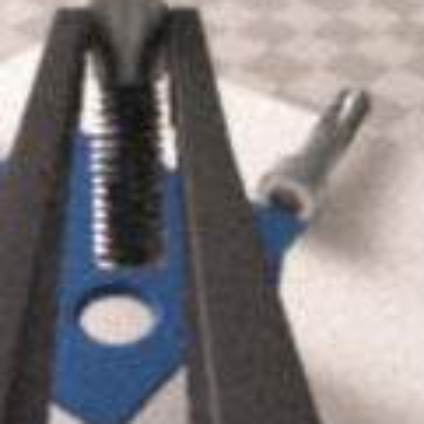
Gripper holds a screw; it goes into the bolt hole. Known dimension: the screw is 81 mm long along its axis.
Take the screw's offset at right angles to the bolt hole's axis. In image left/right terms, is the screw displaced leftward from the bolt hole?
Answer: No
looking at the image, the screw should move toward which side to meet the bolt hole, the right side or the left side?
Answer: the left side
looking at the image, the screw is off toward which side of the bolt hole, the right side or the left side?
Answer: the right side
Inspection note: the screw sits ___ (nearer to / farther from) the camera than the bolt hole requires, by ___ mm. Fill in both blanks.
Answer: Nearer to, 6.0 mm
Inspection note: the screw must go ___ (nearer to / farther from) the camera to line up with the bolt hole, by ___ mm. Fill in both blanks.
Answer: Farther from, 6.0 mm
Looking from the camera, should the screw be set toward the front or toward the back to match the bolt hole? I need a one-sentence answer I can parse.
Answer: It should be set toward the back.
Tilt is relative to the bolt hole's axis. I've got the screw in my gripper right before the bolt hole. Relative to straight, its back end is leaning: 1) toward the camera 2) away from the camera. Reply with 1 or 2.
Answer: 2
